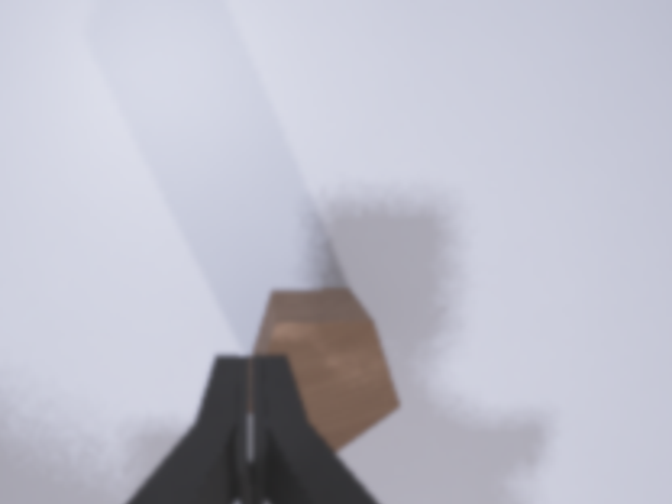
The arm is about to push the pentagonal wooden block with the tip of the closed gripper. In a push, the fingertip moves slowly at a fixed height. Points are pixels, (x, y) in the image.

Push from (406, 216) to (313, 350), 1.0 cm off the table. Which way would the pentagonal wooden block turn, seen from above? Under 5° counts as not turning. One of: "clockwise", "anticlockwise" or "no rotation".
no rotation
